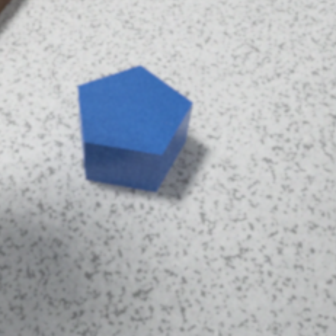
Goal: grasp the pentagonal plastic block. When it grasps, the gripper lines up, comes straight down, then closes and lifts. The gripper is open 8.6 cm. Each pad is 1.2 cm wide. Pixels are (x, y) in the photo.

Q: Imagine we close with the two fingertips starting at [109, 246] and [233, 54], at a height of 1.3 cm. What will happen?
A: It's held firmly, and lifts cleanly.
